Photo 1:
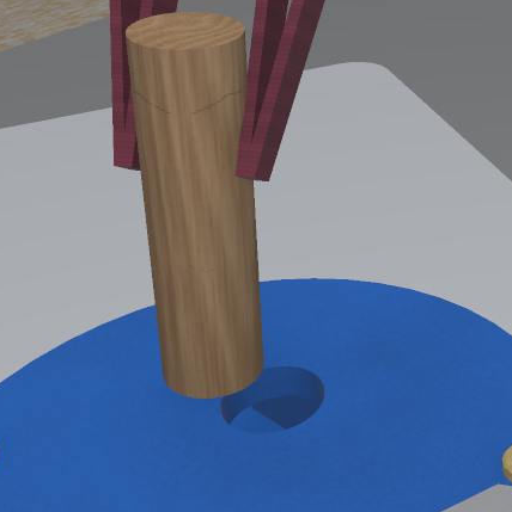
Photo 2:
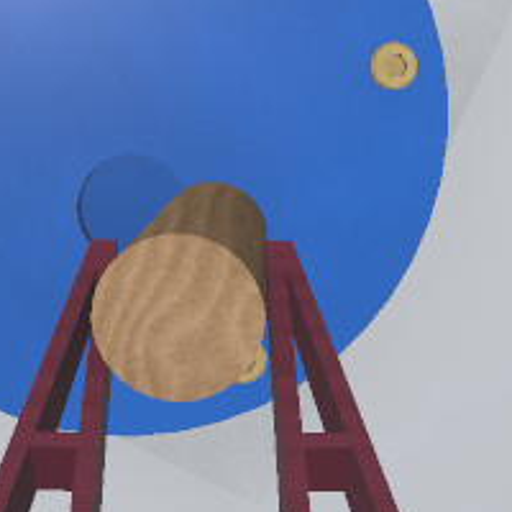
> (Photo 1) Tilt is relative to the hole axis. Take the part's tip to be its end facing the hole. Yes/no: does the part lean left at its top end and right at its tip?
no
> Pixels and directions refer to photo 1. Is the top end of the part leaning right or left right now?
Right
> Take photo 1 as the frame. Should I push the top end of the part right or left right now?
Left
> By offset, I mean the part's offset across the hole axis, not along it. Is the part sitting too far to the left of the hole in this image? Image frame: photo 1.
Yes
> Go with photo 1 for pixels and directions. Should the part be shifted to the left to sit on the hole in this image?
No
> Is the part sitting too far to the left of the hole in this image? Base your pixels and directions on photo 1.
Yes
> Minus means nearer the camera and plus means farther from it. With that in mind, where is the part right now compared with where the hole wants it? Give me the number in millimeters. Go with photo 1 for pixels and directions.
+8.8 mm
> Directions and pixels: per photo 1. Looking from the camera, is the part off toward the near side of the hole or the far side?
Far side
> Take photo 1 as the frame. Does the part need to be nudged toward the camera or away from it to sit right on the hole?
Toward it
